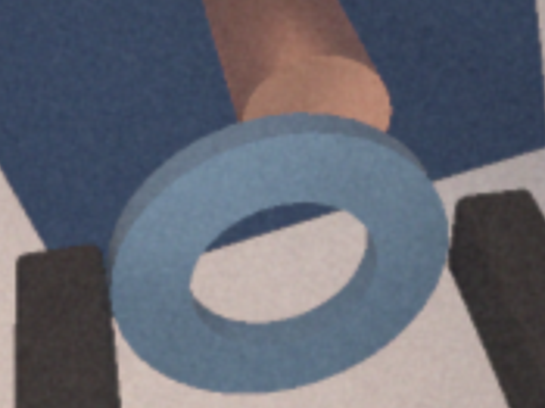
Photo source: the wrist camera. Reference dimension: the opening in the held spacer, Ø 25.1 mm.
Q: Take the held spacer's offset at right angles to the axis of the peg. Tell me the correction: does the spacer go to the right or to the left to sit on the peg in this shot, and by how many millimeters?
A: To the right, 12 millimeters

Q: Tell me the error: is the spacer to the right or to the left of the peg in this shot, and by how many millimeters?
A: To the left, 12 millimeters

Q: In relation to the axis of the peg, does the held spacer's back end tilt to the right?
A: Yes

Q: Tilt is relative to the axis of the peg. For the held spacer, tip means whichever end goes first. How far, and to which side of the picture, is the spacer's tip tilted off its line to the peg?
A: 2.9° to the left

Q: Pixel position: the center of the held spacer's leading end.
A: (276, 255)

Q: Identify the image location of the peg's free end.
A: (317, 121)

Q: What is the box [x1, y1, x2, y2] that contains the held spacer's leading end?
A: [106, 111, 436, 370]

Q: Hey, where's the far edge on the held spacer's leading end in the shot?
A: (314, 357)

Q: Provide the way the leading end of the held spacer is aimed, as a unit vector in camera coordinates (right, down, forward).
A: [-0.15, -0.70, 0.69]

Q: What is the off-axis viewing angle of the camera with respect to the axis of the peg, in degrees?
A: 36.3 degrees

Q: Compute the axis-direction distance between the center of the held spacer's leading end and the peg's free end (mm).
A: 28 mm

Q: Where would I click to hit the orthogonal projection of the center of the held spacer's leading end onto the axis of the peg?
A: (363, 238)

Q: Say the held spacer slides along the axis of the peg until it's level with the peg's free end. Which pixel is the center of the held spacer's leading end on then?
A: (242, 135)
